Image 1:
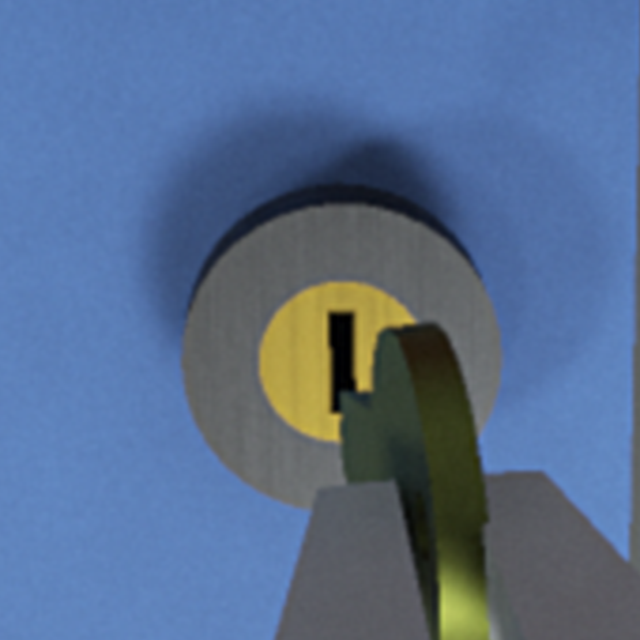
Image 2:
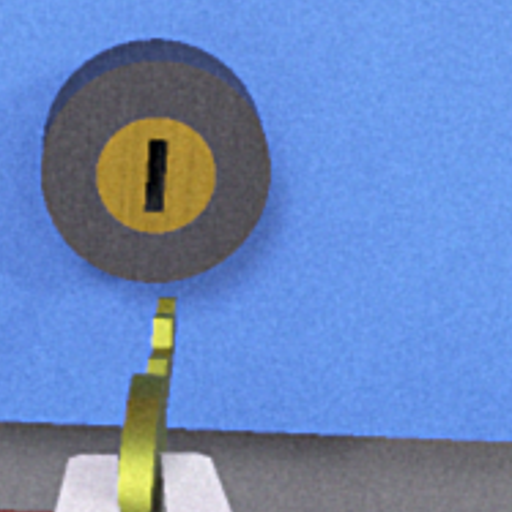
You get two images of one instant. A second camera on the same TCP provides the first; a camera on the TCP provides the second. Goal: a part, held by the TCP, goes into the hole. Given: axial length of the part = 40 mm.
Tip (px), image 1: [353, 448]
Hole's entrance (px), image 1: [342, 362]
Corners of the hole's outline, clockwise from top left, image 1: [327, 311], [355, 310], [357, 412], [329, 413]
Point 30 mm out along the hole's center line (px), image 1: [355, 470]
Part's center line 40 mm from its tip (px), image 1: [463, 535]
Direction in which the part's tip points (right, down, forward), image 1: [-0.17, -0.05, 0.98]
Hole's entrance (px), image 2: [156, 176]
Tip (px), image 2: [168, 307]
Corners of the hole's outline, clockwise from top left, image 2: [148, 138], [168, 139], [163, 213], [143, 212]
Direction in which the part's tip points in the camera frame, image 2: [0.09, -0.68, 0.73]
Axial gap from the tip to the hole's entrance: 33.6 mm
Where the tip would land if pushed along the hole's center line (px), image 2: [156, 198]
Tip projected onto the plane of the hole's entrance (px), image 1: [339, 331]
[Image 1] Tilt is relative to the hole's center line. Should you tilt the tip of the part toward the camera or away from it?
toward
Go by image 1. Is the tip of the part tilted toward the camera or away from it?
away
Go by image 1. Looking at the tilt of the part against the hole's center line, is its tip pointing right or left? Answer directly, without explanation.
Left
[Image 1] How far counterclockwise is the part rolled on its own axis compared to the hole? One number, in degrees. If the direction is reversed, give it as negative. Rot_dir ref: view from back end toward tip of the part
3
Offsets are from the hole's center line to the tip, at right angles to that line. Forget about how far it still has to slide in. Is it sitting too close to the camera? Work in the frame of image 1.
Yes
